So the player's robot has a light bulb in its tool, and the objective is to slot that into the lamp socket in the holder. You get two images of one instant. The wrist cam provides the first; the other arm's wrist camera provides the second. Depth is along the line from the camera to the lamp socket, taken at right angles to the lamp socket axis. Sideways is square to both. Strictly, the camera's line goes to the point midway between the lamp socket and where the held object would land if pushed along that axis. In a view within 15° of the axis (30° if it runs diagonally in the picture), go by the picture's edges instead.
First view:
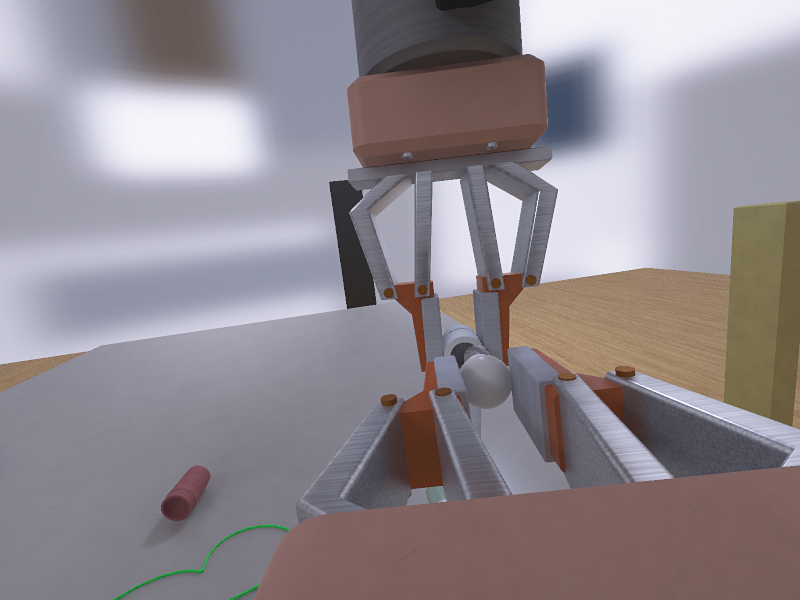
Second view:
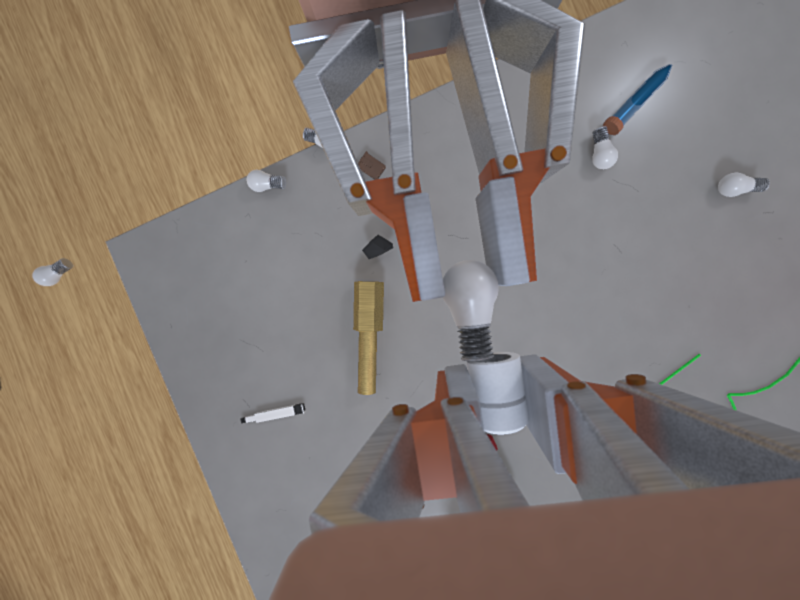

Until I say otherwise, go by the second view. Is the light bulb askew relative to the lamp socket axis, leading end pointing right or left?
Left

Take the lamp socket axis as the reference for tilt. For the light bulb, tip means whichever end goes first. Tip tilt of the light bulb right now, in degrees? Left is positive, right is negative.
+2°

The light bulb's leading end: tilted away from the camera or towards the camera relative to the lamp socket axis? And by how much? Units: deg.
Towards, 3 deg

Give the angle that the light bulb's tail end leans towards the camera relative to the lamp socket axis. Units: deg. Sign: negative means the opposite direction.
-3

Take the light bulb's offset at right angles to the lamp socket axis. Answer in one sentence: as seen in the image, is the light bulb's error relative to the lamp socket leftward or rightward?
Its error is leftward.

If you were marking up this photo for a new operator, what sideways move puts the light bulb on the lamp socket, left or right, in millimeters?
Right, 5.3 mm

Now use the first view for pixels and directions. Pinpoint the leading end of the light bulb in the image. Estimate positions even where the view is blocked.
[477, 356]

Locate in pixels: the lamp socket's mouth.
[464, 356]

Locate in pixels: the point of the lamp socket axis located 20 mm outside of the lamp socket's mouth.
[470, 372]

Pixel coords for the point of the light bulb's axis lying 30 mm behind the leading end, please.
[486, 387]

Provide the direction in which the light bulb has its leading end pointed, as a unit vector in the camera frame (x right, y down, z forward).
[0.09, -0.22, 0.97]

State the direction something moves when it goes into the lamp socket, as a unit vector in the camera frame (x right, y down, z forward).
[0.06, -0.17, 0.98]

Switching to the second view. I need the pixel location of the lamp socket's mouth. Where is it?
[492, 358]

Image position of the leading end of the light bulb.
[477, 358]

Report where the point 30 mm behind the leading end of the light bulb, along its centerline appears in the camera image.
[467, 273]

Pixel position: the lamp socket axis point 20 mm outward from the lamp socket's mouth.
[484, 301]

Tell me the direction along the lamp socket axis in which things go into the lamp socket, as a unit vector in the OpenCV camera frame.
[0.15, 0.99, 0.04]

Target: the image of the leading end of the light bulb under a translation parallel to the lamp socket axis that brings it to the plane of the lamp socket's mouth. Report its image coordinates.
[477, 359]

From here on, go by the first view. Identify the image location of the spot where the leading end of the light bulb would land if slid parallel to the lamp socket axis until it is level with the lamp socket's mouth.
[476, 356]
